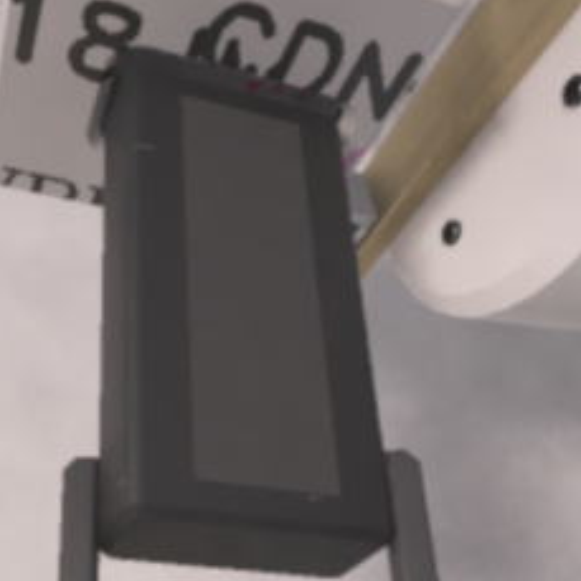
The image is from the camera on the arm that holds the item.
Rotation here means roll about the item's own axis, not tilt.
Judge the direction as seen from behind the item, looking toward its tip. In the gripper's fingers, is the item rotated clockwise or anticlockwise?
Clockwise
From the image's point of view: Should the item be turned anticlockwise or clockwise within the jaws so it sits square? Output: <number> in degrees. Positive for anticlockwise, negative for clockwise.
19
